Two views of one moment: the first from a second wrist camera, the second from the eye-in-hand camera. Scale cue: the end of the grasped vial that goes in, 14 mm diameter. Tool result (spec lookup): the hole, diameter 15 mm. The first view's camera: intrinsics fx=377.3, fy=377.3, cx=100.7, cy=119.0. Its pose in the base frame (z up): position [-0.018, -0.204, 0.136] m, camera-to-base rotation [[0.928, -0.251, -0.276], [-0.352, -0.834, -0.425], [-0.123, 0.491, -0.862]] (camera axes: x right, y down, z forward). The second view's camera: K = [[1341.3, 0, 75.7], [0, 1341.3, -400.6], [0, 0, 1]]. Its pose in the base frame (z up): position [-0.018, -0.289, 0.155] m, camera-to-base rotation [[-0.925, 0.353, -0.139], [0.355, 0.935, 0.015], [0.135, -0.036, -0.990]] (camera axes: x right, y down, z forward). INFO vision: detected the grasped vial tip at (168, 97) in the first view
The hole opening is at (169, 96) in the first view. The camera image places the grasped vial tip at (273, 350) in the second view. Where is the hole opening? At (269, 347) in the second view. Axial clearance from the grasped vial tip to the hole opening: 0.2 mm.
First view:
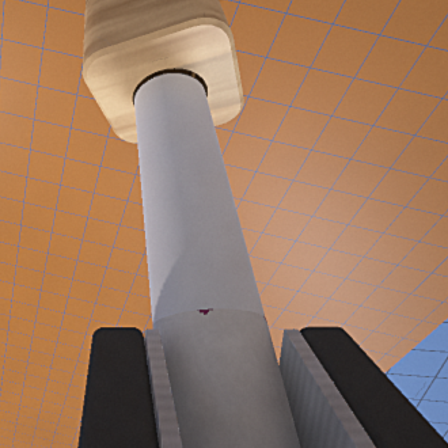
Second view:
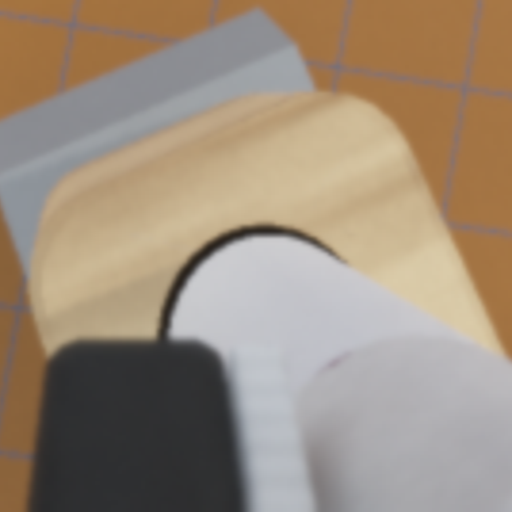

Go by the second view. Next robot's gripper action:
It's lined up and straight, so slide it straight in.
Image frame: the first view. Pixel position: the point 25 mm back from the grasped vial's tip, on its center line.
(188, 209)
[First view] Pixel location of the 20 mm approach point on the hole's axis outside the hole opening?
(184, 182)
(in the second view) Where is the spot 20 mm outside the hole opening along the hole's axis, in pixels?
(323, 413)
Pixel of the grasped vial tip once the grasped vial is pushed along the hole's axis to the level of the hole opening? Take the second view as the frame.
(272, 350)
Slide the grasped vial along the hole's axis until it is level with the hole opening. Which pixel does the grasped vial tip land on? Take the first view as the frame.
(168, 96)
